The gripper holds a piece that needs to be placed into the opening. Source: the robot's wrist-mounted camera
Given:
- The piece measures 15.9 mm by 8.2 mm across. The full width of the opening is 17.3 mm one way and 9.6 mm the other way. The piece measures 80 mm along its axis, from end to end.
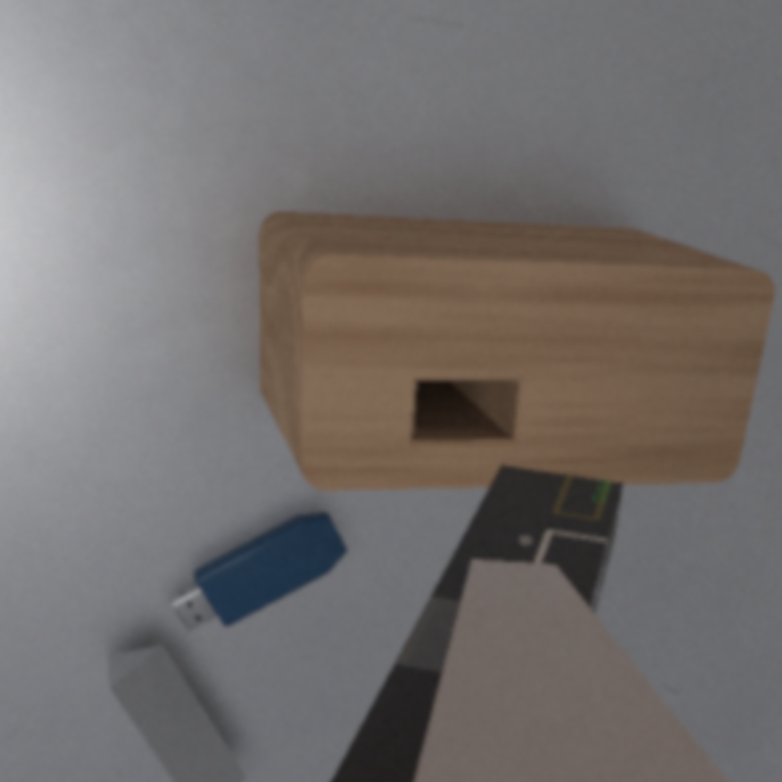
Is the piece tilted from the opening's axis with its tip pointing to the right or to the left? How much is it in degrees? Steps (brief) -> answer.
Tip at (559, 500)
10 mm back along its center line: (547, 531)
If it were straight, that would be at (588, 528)
The difference has a component of 37.2 px to the left
At about 7.63 px/mm, that's 37.2 / 7.63 = 4.9 mm
Its rear end leans asin(4.9 / 10) = 29° that way, so its tip points to the right
=> 29° right

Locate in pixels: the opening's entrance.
(467, 411)

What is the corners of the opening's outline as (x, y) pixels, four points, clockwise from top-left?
(417, 381), (521, 381), (515, 440), (413, 441)

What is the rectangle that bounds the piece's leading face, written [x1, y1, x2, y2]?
[503, 469, 616, 531]

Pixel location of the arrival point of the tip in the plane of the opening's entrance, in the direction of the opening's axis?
(468, 413)
